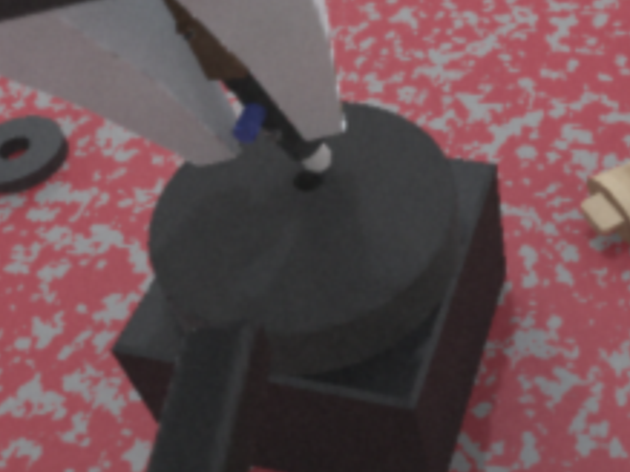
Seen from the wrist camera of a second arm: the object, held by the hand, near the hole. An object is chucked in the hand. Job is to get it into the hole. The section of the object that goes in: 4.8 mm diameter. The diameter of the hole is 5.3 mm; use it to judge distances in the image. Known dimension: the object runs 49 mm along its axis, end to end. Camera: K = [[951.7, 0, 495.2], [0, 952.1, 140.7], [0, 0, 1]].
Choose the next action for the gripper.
Tilt the object's rear end 18.5 degrees to the right, pivoting on its tip. Shift the object 3 mm to the left and 2 mm toward the viewer. Then slide it straight in.
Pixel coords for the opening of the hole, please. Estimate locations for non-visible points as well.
[308, 179]
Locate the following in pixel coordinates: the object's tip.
[321, 162]
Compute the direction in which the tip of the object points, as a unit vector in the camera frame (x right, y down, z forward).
[0.37, 0.60, 0.71]
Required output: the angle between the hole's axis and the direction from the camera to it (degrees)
44.9
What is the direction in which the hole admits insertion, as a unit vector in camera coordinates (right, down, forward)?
[0.06, 0.71, 0.71]
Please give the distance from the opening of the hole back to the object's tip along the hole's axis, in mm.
1
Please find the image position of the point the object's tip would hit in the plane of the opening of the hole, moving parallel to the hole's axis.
[322, 167]
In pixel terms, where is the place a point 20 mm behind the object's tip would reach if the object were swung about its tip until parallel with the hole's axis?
[296, 75]
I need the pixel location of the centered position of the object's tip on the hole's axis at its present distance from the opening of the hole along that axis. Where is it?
[307, 175]
